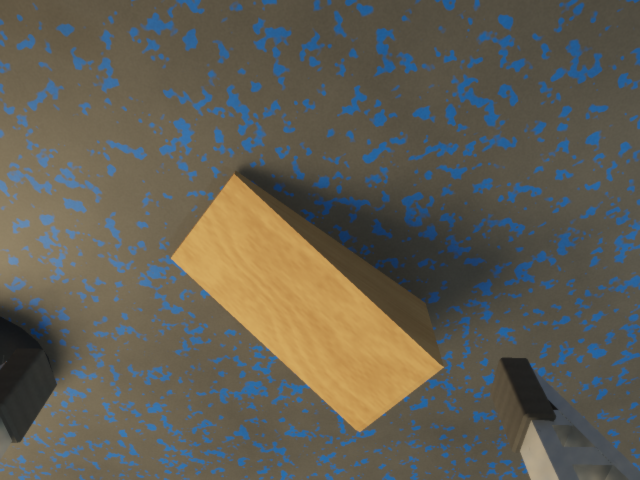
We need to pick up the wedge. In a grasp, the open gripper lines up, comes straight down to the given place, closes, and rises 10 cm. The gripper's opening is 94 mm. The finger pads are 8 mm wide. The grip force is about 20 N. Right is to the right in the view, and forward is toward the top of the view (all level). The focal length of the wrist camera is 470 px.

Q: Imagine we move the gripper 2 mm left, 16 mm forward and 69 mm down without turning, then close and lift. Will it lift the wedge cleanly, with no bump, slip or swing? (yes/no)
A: no
